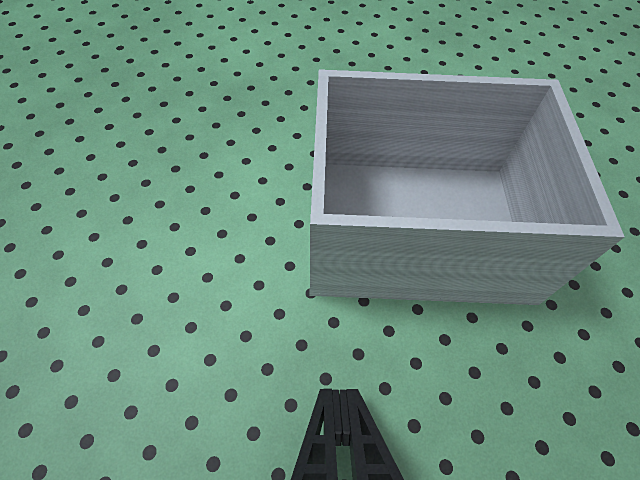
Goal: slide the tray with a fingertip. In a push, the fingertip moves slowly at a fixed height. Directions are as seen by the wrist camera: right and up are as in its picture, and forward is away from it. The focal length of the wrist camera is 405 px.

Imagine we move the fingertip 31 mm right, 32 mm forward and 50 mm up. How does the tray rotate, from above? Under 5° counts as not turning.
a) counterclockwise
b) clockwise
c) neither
c

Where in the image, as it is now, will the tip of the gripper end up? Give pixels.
(406, 250)

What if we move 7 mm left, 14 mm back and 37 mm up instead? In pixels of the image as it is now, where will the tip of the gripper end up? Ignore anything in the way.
(319, 294)
